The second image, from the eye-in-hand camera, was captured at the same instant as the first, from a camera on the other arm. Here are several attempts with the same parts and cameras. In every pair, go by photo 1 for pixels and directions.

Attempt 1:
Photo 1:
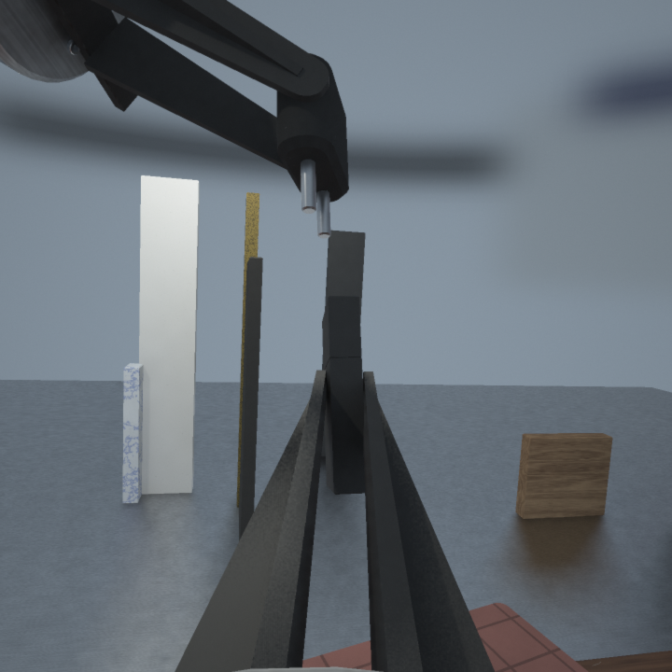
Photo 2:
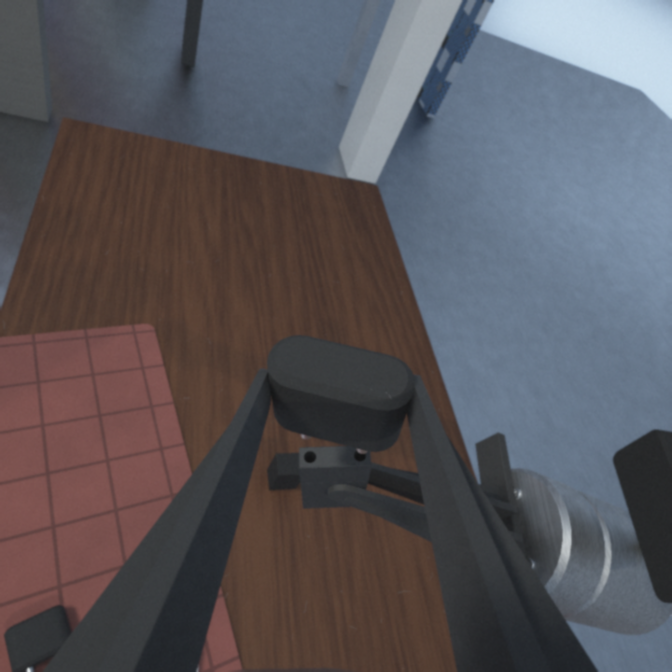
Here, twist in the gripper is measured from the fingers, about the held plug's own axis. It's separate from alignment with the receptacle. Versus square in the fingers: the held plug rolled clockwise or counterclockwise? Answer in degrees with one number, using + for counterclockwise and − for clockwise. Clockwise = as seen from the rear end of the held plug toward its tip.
-12
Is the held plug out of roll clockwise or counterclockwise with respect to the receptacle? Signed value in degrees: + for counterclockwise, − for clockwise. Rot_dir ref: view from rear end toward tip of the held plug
-17
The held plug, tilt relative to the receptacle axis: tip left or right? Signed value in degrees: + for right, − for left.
0
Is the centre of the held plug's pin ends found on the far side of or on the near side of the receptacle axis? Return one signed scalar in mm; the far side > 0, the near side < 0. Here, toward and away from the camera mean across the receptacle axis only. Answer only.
+0.6

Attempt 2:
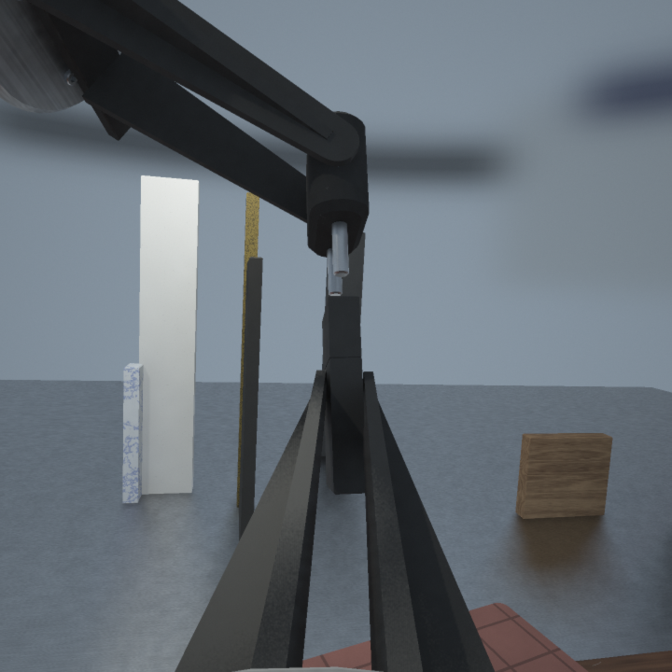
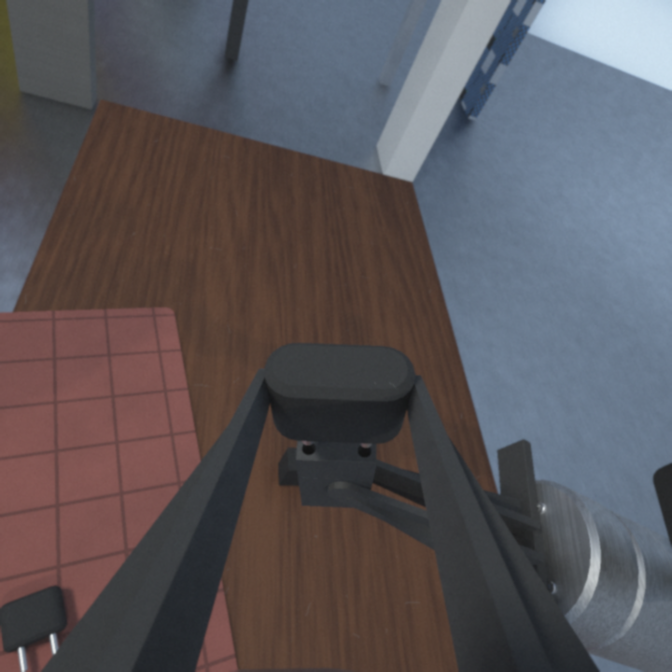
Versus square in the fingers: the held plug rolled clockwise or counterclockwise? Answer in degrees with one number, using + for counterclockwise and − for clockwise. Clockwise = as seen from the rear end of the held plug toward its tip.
0
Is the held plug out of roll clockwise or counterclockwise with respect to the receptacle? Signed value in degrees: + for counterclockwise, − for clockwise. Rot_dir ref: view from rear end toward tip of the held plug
0
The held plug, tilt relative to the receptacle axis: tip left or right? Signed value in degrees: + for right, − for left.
0
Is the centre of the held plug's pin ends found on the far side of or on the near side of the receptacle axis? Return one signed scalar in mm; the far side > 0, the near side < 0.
0.0
